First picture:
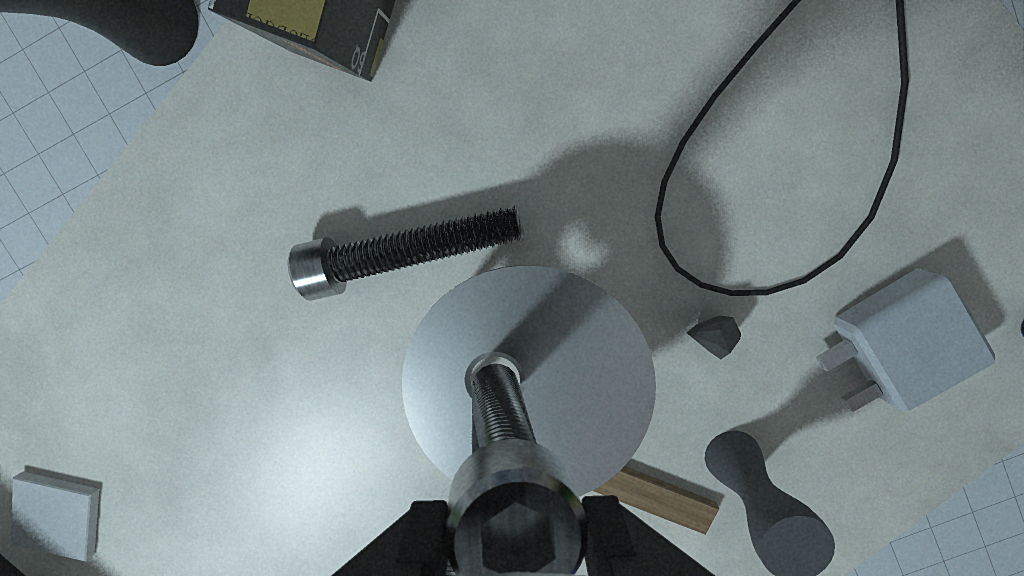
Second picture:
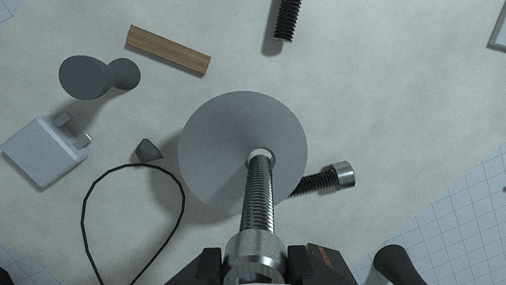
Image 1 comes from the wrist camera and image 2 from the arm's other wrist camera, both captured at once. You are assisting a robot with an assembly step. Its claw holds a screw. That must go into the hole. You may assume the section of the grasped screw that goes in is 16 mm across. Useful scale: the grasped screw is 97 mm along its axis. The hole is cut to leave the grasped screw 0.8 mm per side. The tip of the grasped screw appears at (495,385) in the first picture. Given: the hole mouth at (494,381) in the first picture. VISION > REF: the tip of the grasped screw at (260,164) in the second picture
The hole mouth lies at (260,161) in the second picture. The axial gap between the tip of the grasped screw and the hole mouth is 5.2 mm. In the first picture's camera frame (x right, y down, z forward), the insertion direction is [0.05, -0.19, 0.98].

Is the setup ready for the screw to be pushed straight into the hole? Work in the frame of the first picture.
Not yet. Tilt the screw's tail end 5 degrees left and 7 degrees to the far side, pivoting on its tip. Then push it straight in.
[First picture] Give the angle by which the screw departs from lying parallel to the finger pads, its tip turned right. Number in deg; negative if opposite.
-4
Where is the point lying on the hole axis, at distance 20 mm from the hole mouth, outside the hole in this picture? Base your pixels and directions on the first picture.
(490,403)
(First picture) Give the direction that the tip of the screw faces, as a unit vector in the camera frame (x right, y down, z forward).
[-0.07, -0.10, 0.99]
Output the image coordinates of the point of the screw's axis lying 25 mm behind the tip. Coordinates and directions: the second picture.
(259,182)
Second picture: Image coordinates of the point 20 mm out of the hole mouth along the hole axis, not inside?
(263,172)
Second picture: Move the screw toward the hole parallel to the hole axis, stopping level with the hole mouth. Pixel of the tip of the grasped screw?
(259,161)
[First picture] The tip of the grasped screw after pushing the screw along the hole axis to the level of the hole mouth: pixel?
(496,379)
